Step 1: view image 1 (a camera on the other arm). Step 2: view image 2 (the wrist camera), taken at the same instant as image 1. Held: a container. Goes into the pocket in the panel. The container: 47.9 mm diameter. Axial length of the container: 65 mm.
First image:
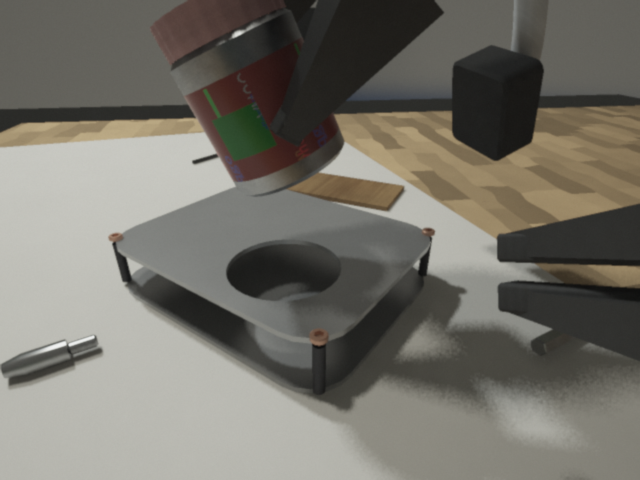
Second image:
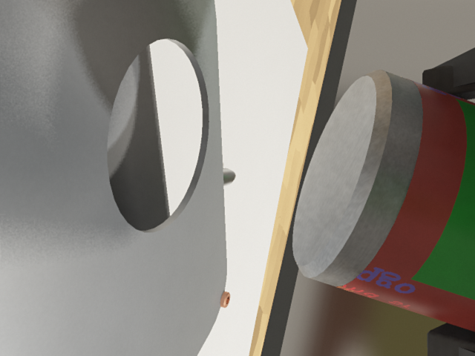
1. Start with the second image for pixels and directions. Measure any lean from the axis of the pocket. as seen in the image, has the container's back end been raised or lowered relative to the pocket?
it's been lowered.
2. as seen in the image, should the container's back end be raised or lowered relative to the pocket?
it should be raised.
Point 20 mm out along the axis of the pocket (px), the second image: x=236, y=149
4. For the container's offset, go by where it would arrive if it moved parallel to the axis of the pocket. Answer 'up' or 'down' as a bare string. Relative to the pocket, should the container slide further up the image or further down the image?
up
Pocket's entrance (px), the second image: x=168, y=139
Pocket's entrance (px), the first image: x=284, y=266
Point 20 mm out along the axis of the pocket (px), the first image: x=282, y=227
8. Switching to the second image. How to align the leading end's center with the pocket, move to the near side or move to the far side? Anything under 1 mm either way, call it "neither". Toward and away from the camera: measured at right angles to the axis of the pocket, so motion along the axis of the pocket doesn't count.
Far side
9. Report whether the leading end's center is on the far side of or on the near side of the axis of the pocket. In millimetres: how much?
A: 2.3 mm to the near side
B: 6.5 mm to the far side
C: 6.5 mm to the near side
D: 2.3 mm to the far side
C
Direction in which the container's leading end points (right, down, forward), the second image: [-0.95, -0.32, -0.06]
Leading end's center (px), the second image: x=328, y=170
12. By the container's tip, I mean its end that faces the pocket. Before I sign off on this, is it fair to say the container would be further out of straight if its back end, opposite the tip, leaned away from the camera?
Yes
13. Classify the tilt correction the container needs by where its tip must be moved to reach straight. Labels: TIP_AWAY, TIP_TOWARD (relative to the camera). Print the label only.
TIP_AWAY
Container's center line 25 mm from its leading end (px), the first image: x=264, y=111
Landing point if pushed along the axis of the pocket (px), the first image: x=295, y=261
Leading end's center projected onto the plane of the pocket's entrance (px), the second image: x=155, y=144
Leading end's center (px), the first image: x=292, y=168
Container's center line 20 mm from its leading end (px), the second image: x=410, y=198
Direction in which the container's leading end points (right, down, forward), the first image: [0.40, 0.80, 0.45]
